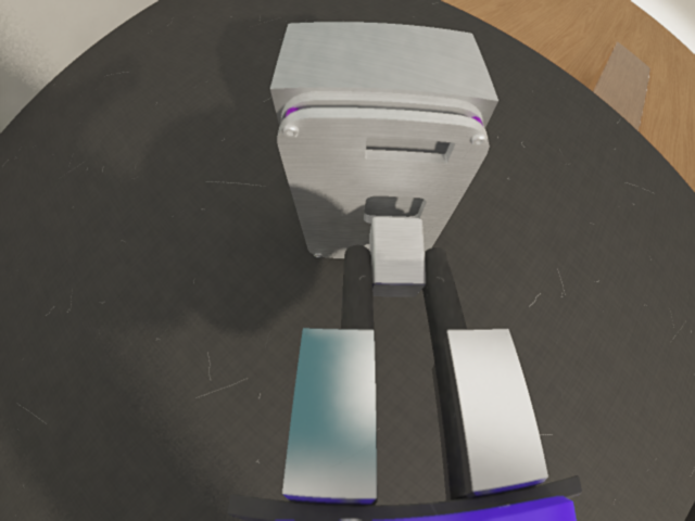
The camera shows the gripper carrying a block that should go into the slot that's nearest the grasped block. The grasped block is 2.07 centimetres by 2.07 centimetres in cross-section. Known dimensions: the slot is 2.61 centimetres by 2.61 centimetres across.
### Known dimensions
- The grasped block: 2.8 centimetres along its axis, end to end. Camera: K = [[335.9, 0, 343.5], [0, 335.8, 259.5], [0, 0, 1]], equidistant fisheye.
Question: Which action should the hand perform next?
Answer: It's lined up and straight, so slide it straight in.

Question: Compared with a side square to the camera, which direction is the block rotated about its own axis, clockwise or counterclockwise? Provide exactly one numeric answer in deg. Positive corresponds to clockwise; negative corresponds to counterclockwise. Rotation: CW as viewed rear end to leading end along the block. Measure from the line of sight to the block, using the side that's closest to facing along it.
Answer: 8.2
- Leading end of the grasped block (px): [394, 227]
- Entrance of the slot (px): [393, 211]
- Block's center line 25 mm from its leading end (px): [396, 283]
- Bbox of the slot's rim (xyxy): [363, 195, 428, 224]
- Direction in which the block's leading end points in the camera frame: [0.03, -0.94, 0.33]
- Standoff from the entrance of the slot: 8.6 mm
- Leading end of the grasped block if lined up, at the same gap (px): [394, 228]
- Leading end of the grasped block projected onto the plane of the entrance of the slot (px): [394, 210]
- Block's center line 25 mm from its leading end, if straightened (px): [395, 283]
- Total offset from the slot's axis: 1.2 mm
